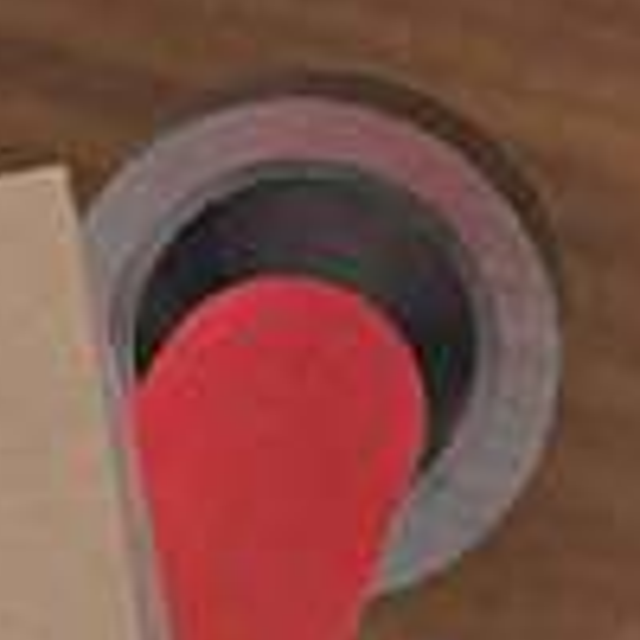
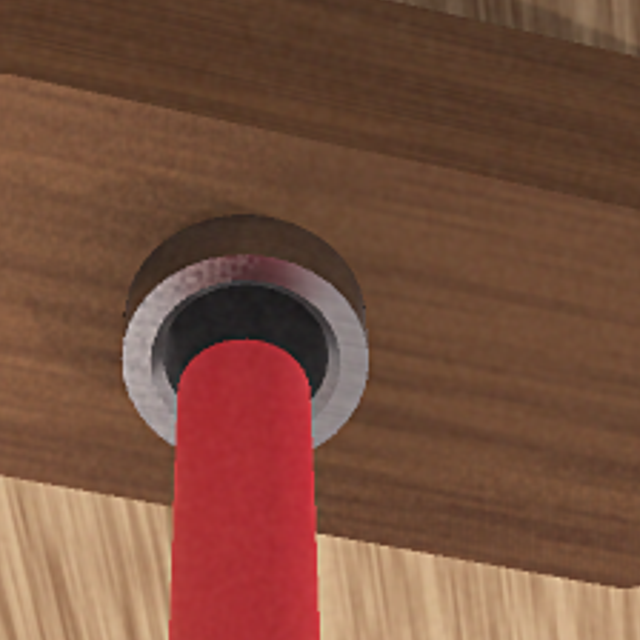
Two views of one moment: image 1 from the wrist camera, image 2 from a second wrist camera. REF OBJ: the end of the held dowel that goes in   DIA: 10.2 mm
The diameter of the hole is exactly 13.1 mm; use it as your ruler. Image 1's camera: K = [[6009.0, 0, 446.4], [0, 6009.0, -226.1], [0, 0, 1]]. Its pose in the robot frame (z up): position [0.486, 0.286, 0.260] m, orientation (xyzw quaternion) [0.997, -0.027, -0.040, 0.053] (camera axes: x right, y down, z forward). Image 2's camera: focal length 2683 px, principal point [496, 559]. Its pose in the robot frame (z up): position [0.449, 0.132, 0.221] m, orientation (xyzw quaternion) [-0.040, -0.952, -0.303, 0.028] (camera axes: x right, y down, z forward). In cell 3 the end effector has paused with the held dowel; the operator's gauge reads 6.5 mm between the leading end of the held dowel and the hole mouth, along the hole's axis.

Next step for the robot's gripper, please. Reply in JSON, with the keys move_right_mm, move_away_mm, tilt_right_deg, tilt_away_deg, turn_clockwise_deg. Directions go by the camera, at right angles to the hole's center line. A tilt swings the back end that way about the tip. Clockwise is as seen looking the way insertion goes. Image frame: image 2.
{"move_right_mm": 0.1, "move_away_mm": 0.9, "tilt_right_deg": 0, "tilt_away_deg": 0, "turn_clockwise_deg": 0}
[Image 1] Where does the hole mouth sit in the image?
[302, 353]
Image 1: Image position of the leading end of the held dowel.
[287, 413]
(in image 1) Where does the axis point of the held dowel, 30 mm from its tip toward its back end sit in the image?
[188, 615]
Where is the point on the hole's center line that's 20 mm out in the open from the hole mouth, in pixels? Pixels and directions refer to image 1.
[243, 471]
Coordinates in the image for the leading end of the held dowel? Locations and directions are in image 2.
[244, 396]
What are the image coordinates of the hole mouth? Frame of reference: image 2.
[245, 363]
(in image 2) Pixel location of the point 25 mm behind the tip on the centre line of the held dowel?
[244, 585]
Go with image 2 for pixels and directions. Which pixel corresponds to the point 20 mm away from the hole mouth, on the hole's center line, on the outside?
[246, 503]
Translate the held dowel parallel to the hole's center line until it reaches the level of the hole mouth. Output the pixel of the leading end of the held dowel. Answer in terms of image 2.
[244, 353]
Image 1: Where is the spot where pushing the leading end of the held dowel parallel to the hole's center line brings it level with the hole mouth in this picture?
[305, 376]
